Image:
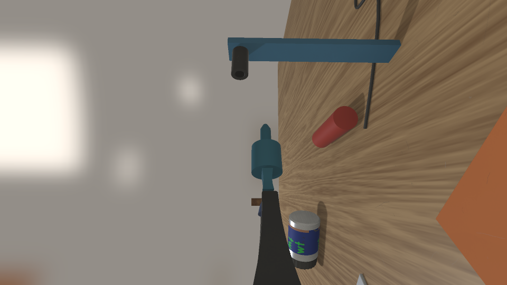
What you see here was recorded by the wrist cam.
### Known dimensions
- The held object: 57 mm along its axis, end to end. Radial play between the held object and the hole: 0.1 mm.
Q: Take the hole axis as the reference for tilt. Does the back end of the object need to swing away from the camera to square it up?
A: Yes
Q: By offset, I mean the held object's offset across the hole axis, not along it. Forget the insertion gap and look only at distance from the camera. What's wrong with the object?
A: Too close to the camera.
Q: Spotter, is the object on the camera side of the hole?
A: Yes
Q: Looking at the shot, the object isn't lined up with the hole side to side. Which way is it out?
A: Right
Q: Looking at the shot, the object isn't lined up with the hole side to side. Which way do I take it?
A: Left
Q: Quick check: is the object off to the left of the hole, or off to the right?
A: It's off to the right.
